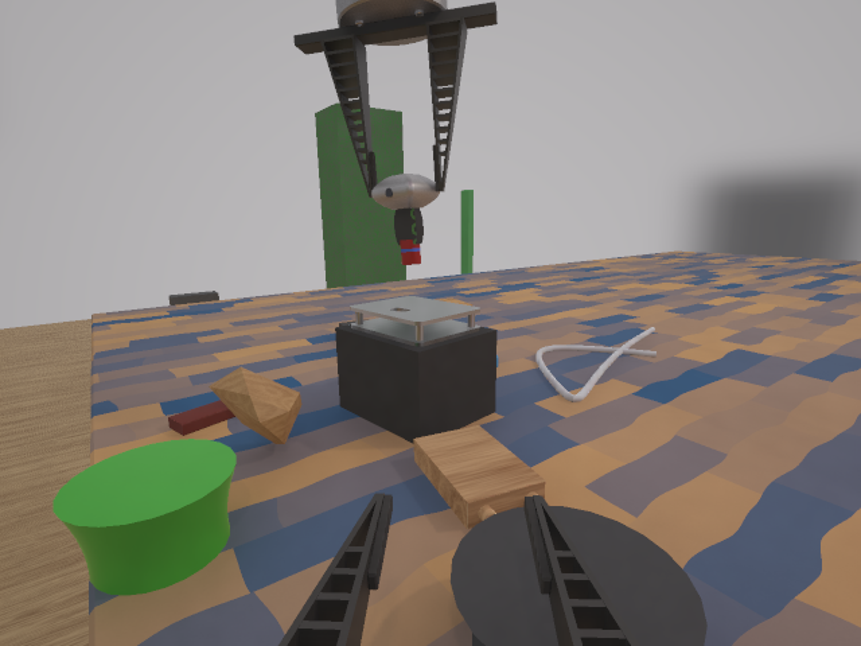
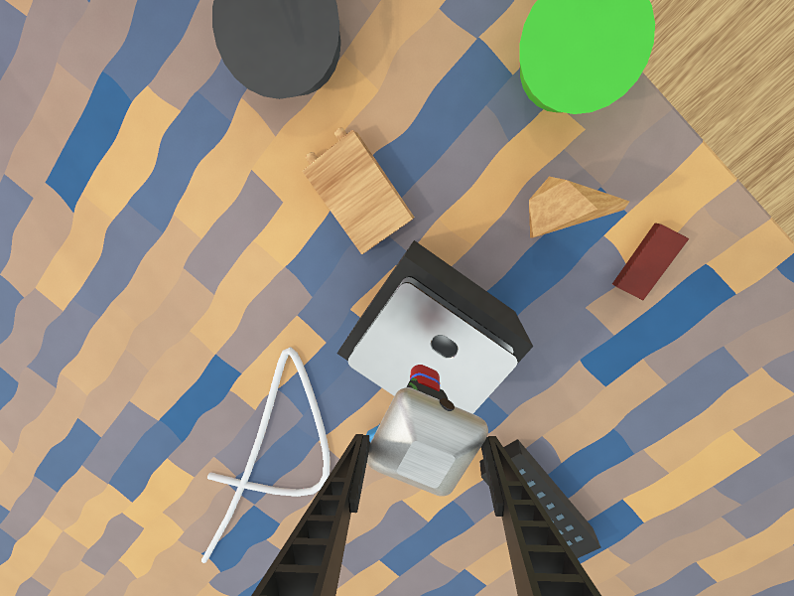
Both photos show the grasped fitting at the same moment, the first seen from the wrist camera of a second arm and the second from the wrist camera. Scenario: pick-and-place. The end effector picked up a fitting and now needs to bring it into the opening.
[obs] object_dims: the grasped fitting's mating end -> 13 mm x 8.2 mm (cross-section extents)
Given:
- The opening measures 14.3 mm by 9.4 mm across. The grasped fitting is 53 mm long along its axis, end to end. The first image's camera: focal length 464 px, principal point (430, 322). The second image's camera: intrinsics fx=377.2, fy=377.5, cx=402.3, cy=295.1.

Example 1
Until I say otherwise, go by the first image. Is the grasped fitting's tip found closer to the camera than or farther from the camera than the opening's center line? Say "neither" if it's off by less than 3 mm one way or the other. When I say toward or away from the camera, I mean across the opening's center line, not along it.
neither
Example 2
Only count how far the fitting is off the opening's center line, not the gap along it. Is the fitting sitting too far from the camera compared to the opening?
No
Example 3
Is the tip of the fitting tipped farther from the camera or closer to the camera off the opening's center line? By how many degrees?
closer, 2.7°
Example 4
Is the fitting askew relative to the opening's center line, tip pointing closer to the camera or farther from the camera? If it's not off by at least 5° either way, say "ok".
ok
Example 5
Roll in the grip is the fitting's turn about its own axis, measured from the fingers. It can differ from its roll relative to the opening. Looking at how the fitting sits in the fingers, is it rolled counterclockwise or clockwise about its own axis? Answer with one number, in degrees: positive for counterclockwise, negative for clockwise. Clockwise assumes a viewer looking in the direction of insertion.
-25.6
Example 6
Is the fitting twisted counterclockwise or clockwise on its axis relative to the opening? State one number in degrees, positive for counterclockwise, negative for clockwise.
10.0
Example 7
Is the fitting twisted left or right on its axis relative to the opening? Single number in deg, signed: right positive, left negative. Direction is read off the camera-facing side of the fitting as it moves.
10.0
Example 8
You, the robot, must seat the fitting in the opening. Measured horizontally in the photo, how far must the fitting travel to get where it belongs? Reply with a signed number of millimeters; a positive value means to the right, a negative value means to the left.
-8 mm
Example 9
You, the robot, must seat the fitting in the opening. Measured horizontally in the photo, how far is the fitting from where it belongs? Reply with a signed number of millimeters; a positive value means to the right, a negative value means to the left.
+8 mm
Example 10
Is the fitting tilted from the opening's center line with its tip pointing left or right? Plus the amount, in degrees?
right, 3.1°
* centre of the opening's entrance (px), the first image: (400, 309)
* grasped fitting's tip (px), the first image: (411, 264)
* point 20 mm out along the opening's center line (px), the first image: (399, 278)
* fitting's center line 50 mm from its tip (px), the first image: (405, 180)
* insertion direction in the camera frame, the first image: [0.01, 0.97, 0.23]
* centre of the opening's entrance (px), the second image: (444, 346)
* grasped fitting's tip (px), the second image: (424, 374)
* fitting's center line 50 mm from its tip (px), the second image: (425, 458)
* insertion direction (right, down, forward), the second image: [0.11, -0.28, 0.95]
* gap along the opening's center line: 29 mm
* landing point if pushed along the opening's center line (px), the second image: (428, 347)
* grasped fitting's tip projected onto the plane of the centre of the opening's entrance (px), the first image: (412, 309)
